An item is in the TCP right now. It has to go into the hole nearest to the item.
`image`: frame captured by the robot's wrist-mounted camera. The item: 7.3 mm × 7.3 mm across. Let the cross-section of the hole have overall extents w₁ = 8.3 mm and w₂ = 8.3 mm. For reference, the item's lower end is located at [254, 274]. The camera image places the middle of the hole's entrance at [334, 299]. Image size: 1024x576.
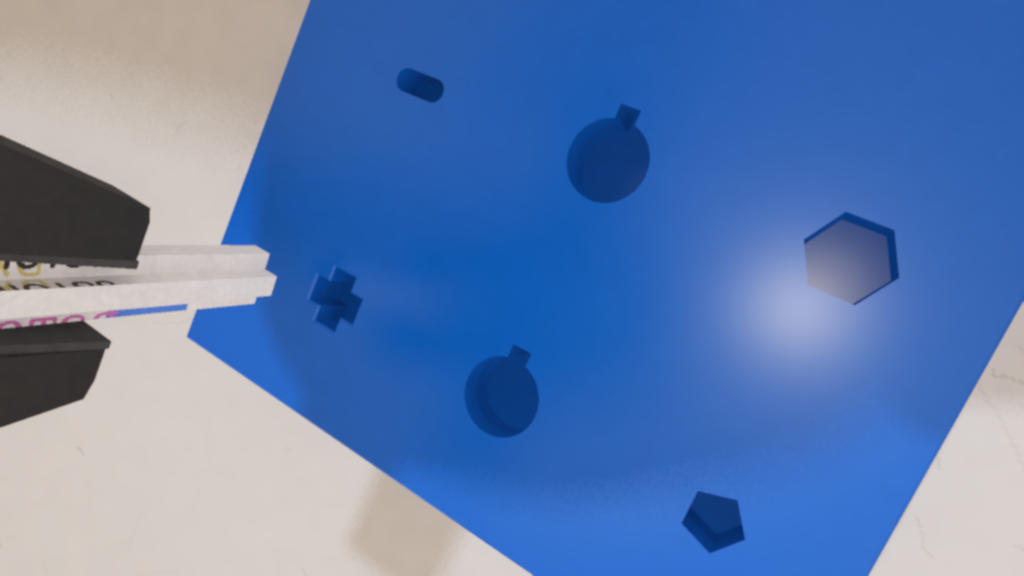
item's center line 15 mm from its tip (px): [153, 279]
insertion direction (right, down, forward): [0.39, 0.02, 0.92]
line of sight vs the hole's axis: 38 degrees
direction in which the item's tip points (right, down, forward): [0.43, -0.06, 0.90]
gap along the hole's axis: 7.8 mm
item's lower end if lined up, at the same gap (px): [295, 298]
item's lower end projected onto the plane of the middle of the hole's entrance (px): [294, 277]

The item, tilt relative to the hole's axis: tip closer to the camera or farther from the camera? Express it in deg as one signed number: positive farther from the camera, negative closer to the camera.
-2

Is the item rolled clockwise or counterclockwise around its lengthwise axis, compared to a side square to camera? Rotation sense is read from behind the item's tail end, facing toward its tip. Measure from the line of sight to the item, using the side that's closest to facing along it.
clockwise

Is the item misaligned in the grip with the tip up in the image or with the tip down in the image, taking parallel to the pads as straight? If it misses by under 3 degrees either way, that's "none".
up

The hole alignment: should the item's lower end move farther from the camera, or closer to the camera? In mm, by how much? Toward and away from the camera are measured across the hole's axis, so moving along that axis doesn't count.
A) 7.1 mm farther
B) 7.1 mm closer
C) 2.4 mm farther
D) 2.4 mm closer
B

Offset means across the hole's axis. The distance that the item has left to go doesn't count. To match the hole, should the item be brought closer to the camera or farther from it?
Closer

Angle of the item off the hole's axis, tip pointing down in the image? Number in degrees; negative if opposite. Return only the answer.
-5

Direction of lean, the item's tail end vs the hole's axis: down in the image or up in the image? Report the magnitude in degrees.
5 degrees down
